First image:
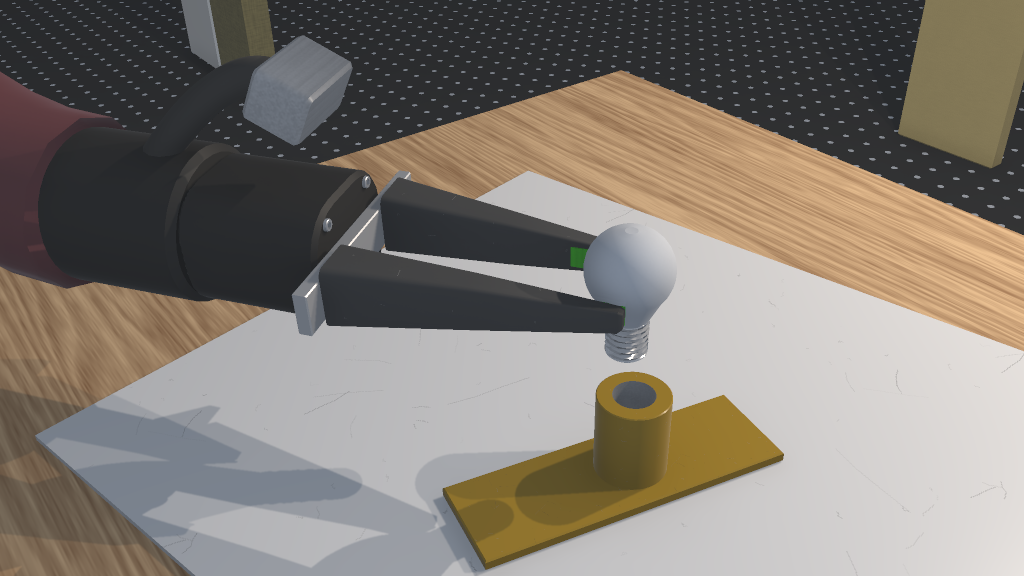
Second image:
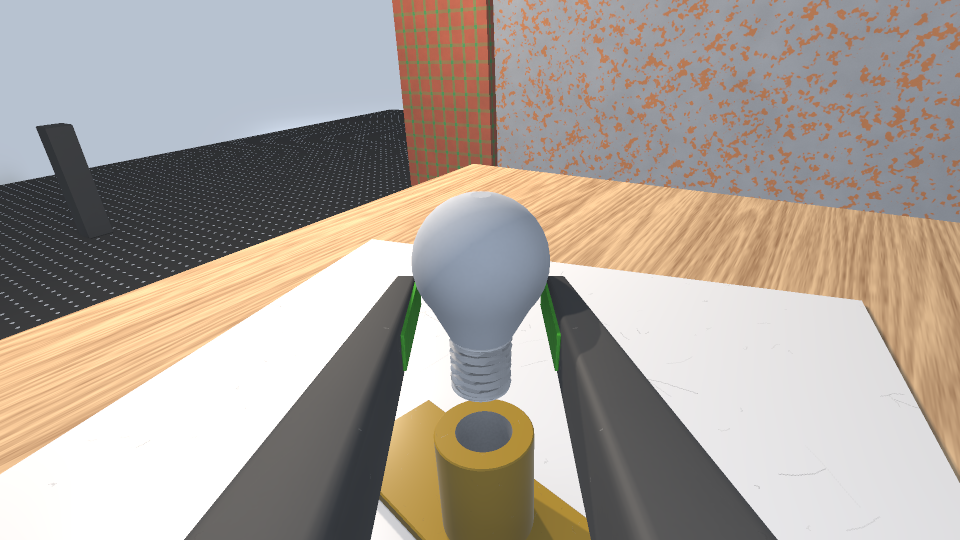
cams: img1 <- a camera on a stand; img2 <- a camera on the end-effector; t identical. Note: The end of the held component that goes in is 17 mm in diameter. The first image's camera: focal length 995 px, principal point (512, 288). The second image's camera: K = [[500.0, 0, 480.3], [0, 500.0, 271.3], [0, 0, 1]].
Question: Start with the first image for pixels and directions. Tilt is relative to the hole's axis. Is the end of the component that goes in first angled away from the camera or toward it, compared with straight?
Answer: away
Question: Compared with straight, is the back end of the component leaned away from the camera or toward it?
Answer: Toward the camera
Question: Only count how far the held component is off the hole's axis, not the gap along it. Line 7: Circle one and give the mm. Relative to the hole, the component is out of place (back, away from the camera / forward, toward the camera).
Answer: Back, away from the camera, 0.8 mm
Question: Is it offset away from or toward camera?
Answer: Away
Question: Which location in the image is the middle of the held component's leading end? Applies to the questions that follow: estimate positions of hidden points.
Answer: (626, 350)
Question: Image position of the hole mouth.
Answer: (634, 394)
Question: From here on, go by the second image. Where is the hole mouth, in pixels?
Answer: (483, 430)
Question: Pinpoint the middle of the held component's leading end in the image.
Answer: (480, 383)
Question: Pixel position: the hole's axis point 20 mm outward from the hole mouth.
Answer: (480, 377)
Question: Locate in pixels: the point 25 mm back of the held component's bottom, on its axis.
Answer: (480, 304)
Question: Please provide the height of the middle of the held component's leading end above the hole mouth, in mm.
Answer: 20.9 mm
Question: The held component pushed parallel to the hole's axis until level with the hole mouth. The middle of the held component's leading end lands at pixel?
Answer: (483, 441)
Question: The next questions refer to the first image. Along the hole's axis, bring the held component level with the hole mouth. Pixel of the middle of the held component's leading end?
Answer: (623, 392)
